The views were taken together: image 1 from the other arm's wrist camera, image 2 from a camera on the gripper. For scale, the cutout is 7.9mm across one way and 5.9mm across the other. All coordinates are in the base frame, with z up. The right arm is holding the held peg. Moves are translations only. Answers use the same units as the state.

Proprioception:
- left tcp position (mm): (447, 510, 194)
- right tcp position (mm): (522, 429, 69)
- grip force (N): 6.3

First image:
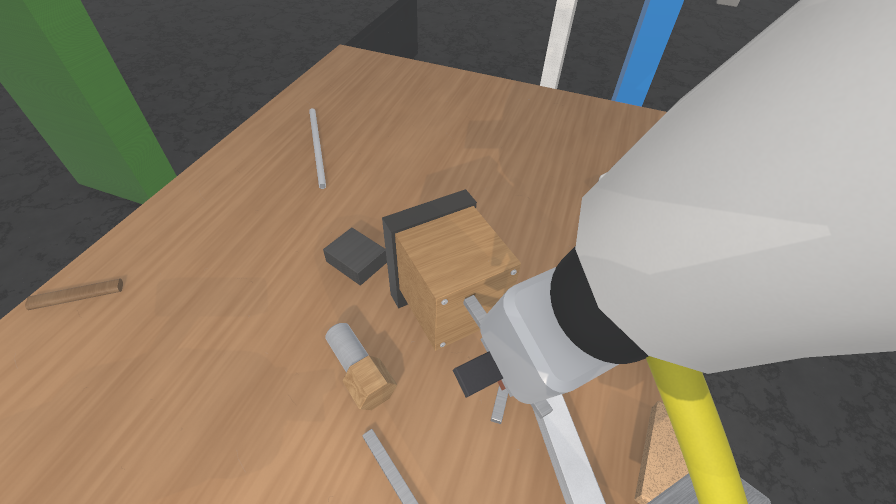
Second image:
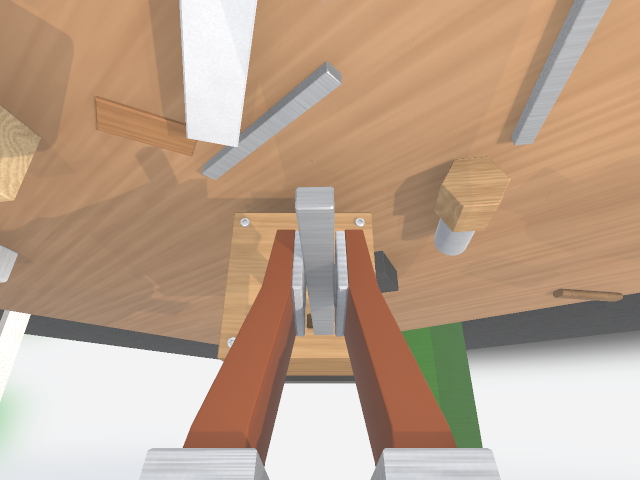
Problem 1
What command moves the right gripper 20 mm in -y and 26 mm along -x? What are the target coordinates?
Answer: (496, 409, 69)
